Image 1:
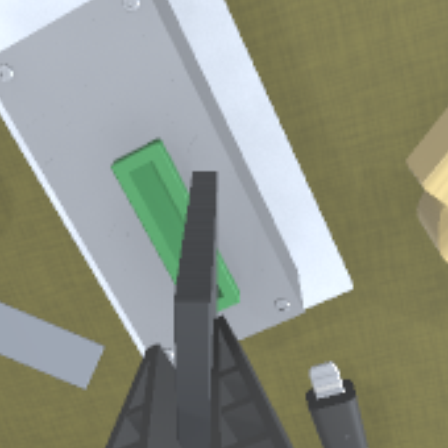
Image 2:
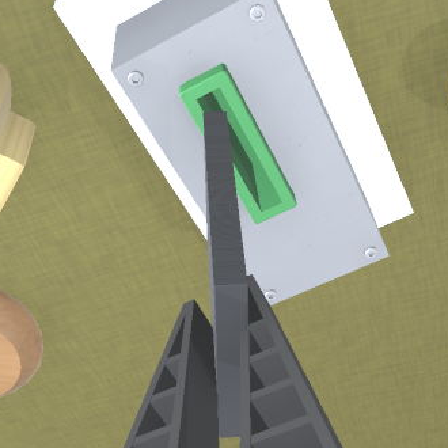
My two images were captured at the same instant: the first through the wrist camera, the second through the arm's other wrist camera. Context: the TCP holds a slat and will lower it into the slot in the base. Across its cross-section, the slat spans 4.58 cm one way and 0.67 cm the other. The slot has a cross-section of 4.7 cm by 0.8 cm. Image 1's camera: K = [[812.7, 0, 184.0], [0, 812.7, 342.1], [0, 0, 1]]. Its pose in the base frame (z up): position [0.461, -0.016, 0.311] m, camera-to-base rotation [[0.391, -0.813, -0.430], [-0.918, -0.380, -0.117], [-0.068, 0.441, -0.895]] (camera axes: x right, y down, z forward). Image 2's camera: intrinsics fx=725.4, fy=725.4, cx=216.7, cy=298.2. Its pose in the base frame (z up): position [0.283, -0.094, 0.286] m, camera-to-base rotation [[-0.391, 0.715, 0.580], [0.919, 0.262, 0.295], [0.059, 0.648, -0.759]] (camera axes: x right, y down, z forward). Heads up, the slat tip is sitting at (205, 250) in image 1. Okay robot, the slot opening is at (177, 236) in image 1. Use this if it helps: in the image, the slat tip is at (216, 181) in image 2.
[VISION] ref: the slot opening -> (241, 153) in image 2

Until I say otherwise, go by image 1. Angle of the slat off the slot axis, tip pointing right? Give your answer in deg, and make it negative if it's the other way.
-1
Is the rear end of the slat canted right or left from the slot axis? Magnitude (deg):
Right, 1°
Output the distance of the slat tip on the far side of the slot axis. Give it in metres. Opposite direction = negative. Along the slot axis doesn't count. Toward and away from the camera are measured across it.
-0.0025
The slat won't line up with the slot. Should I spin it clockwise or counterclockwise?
Spin it 26° counterclockwise.
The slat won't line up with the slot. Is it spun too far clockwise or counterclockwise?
It's spun 26° too far clockwise.
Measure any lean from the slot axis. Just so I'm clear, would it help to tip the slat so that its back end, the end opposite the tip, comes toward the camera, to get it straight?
Yes
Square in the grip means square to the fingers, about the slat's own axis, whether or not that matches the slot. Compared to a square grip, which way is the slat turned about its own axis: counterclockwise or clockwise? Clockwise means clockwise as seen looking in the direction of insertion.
Clockwise
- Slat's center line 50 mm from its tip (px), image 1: (199, 332)
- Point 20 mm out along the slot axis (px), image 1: (172, 259)
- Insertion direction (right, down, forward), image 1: [0.07, -0.44, 0.90]
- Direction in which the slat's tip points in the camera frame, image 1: [0.05, -0.47, 0.88]
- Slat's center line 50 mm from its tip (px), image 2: (224, 279)
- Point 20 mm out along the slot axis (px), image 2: (247, 186)
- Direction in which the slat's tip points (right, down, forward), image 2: [-0.04, -0.62, 0.78]
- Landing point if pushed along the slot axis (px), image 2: (213, 157)
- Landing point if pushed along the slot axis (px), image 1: (208, 233)
